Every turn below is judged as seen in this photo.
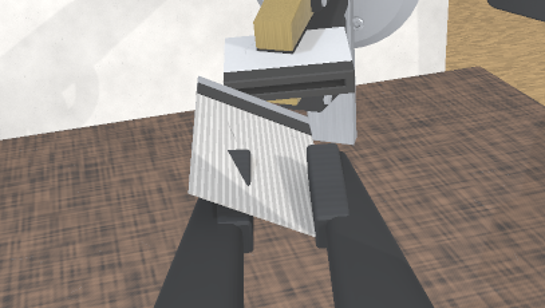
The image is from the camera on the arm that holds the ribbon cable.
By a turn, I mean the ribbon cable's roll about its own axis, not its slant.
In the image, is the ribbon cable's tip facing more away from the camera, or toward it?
away

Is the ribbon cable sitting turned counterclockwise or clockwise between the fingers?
clockwise
